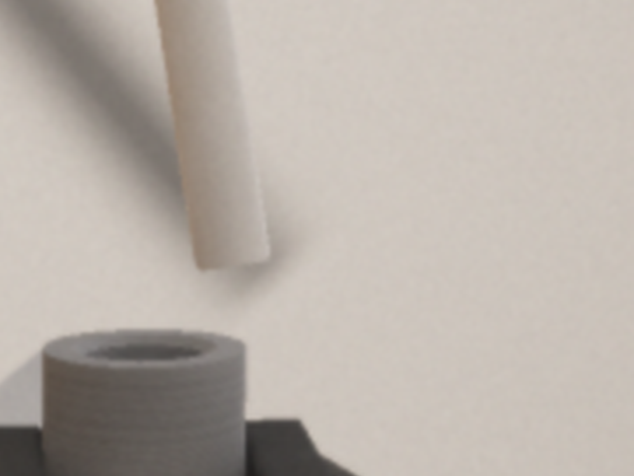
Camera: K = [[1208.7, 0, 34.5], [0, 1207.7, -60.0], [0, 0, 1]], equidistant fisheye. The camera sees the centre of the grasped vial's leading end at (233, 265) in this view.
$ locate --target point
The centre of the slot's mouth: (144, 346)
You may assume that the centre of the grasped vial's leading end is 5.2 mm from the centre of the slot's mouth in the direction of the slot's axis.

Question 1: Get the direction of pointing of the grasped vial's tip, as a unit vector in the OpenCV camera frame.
[0.13, 0.95, -0.27]
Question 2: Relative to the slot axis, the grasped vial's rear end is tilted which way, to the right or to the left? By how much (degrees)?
left, 8°
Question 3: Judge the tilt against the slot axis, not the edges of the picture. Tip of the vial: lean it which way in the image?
Left
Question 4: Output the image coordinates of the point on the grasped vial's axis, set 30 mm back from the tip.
(195, 26)
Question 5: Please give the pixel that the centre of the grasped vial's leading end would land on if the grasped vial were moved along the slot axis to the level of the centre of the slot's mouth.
(233, 307)
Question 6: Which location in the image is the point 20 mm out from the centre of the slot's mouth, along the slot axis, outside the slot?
(143, 152)
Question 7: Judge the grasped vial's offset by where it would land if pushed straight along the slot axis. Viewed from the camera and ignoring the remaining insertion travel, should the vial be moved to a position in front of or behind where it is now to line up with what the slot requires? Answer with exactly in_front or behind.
in_front
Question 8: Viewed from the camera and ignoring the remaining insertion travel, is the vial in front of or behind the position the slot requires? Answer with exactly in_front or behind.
behind
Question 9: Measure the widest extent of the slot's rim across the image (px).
124 px
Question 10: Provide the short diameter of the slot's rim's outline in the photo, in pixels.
24 px
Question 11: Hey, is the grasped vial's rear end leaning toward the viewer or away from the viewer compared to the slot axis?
away
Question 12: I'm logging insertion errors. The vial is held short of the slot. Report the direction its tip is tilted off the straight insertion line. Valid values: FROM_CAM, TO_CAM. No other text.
TO_CAM
